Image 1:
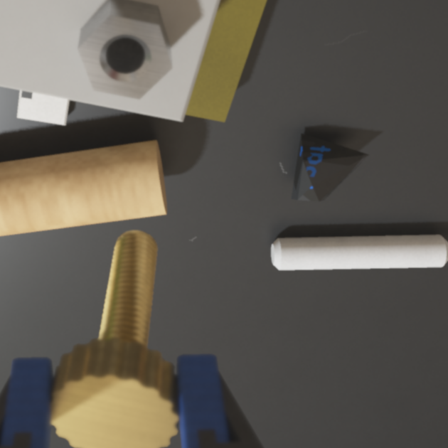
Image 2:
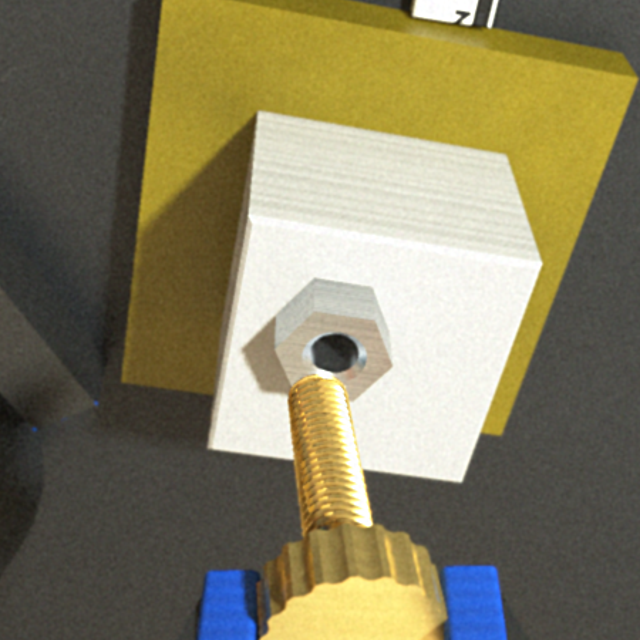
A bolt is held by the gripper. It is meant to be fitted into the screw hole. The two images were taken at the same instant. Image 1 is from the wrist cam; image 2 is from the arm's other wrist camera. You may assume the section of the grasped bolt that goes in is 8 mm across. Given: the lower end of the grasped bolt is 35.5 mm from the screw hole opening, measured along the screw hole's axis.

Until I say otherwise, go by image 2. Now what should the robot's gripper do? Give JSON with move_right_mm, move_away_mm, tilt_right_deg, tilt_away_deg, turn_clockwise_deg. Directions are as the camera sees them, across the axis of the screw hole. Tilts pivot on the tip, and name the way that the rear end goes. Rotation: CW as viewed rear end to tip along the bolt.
{"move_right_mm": 2.6, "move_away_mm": 21.0, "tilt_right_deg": -5, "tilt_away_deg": 0, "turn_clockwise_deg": 0}
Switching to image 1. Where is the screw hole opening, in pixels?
[125, 58]
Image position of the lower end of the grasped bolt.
[136, 245]
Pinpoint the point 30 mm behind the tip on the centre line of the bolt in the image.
[119, 370]
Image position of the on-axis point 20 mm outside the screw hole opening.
[124, 106]
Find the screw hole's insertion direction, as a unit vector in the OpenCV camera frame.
[0.03, -0.58, 0.81]
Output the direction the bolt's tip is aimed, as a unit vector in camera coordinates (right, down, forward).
[0.12, -0.58, 0.80]
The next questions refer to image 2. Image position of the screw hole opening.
[334, 358]
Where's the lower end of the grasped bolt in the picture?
[317, 396]
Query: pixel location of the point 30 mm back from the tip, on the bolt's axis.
[344, 573]
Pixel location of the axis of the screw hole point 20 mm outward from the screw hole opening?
[336, 437]
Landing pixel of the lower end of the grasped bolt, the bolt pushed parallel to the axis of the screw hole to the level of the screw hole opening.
[315, 251]
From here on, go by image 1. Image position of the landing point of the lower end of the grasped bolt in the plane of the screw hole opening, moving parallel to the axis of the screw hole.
[136, 143]
